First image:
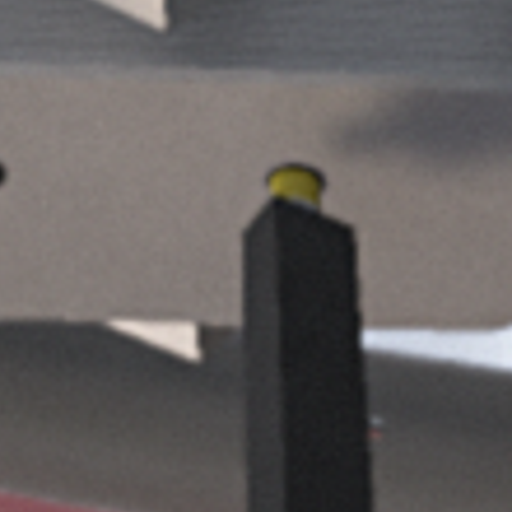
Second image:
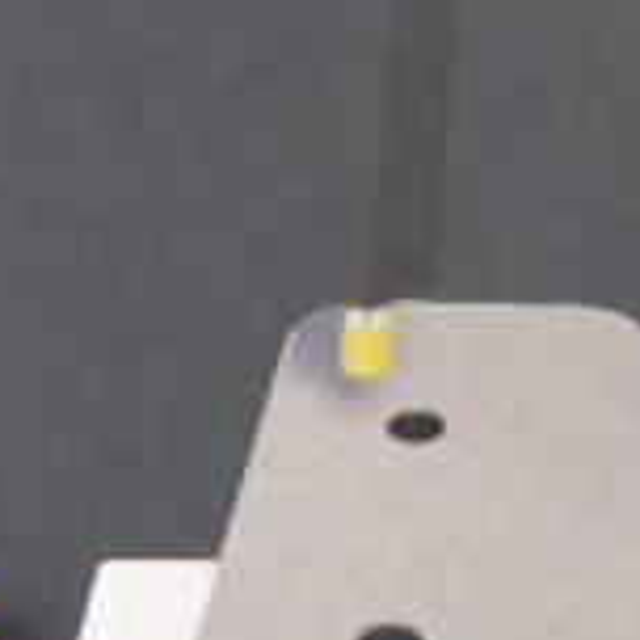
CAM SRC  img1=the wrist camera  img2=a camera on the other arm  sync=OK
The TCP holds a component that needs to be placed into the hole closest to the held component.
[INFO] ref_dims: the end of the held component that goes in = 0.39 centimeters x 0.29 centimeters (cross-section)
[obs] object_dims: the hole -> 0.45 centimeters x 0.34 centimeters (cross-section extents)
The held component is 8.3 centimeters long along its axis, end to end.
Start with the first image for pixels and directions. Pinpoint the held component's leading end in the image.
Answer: [296, 183]
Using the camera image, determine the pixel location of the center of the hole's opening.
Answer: [296, 182]
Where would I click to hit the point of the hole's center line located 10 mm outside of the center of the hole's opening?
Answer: [289, 269]
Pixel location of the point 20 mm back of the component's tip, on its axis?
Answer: [305, 382]
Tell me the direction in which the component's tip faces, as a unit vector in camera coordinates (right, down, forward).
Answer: [-0.05, -0.81, 0.59]
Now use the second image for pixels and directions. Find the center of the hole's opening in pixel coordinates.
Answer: [416, 426]
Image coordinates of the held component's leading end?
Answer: [366, 366]
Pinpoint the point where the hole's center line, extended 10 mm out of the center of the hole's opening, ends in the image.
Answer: [417, 277]
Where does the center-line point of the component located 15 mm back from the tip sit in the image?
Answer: [382, 132]
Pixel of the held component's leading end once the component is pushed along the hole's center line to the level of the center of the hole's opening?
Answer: [366, 423]
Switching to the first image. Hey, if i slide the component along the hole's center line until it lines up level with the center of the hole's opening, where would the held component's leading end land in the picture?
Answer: [299, 150]
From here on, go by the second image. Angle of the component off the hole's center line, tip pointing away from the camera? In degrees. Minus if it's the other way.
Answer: -4
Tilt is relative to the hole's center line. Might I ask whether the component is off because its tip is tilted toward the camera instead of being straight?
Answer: Yes
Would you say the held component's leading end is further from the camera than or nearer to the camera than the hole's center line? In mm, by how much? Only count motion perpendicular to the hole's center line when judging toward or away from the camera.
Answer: 0 mm
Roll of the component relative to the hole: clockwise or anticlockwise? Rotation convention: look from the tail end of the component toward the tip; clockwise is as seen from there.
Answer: Clockwise
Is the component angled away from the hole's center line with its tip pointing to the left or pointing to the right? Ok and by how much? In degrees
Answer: 4° left
